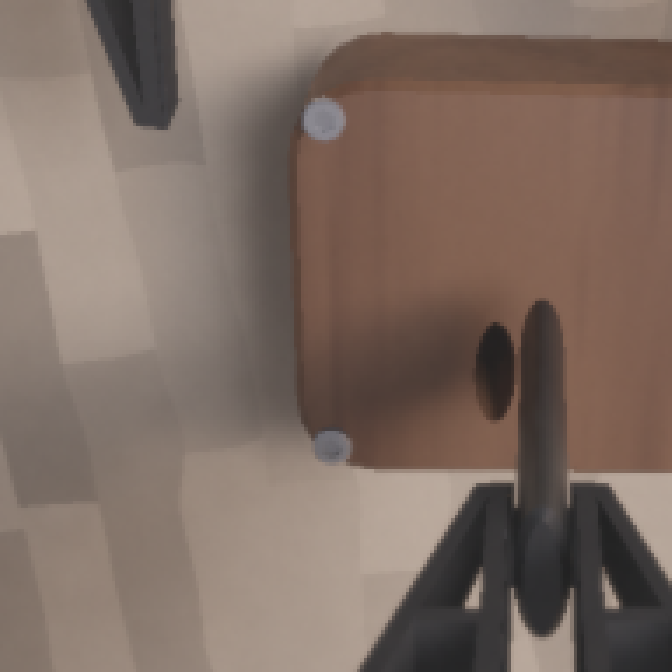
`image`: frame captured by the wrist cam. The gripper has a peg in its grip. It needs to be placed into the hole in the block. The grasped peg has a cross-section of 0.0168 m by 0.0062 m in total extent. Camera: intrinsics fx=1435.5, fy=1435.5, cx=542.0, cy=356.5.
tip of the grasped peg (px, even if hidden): (542,350)
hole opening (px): (495,373)
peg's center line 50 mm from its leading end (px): (542,539)
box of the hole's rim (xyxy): [474, 323, 516, 420]
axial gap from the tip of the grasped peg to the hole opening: 15.8 mm
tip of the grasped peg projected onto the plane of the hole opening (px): (536,308)
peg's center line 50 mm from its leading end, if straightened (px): (566,533)
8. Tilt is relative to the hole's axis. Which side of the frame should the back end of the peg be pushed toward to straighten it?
Right
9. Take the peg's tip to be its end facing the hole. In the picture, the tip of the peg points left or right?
right
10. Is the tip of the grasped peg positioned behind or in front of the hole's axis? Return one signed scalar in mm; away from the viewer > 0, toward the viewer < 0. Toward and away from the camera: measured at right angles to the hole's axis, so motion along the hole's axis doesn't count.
-10.1
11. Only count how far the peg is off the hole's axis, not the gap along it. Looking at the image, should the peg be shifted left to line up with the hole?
Yes
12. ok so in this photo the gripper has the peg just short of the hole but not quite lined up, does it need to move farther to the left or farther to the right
farther to the left
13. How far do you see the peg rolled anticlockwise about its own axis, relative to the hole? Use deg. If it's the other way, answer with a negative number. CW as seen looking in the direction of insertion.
2
